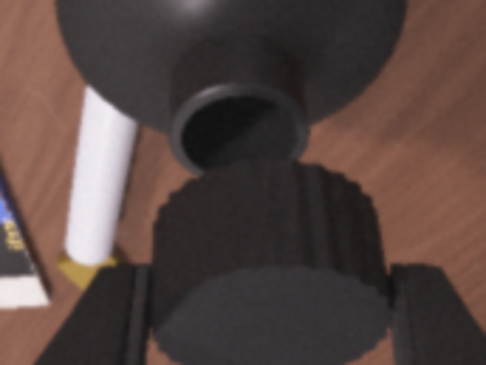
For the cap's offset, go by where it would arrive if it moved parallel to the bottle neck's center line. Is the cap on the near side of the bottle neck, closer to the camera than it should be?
Yes
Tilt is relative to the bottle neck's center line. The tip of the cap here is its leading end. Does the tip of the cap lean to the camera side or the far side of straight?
It leans to the camera side, by 3°.
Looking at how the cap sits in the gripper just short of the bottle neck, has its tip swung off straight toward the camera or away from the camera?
Its tip has swung 3° toward the camera.
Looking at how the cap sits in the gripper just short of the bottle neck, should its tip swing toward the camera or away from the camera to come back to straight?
Its tip should swing 3° away from the camera.
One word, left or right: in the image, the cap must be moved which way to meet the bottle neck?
left
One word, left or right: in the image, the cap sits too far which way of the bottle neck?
right
